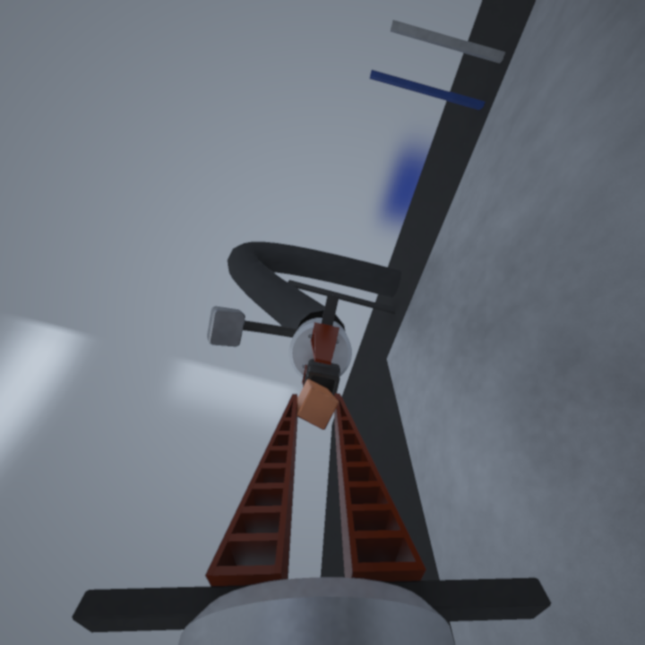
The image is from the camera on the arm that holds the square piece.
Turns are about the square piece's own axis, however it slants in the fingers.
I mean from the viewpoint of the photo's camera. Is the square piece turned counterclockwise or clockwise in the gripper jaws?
Clockwise
